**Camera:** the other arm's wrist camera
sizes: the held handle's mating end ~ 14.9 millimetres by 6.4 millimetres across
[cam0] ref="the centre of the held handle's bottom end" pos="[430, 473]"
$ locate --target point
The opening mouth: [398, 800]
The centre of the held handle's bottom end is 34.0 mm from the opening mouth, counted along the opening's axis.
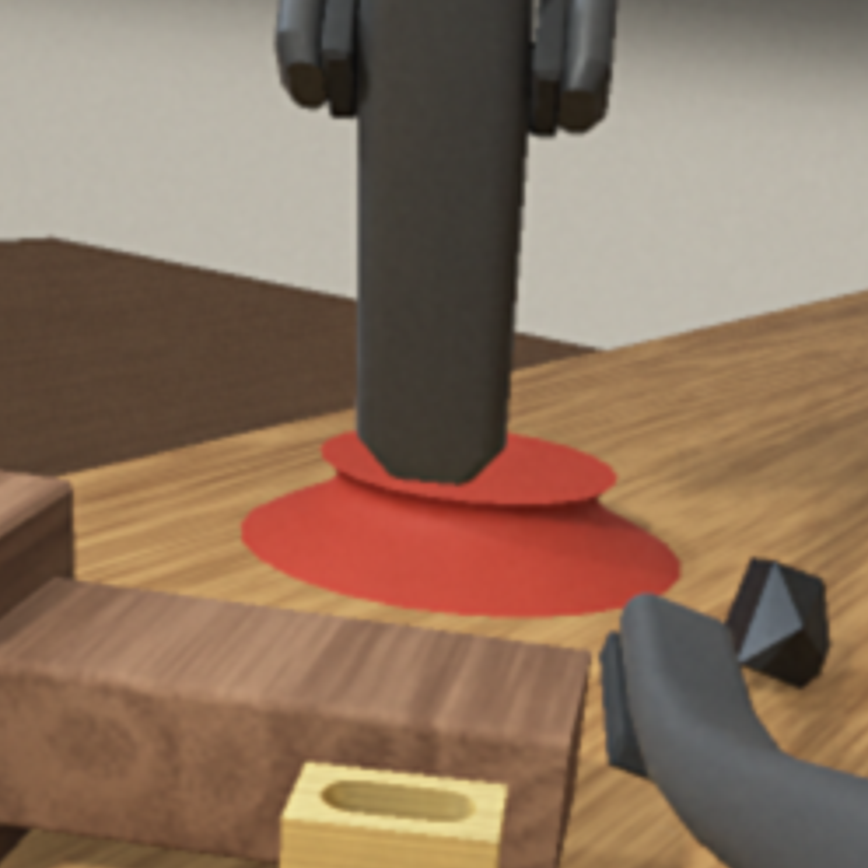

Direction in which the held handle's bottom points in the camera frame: [-0.08, 0.74, 0.67]
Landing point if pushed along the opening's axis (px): [407, 778]
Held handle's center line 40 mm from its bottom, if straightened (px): [462, 33]
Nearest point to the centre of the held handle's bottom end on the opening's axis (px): [420, 487]

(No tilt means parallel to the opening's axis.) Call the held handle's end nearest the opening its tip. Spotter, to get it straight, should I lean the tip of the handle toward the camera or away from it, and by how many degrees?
Toward the camera, 16°

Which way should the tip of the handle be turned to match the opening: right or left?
Left

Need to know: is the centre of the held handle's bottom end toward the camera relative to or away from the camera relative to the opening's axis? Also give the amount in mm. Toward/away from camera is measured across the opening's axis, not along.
Away, 6 mm

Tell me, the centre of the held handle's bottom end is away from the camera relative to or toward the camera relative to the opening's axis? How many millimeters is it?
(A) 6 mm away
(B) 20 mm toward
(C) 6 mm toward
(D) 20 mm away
A
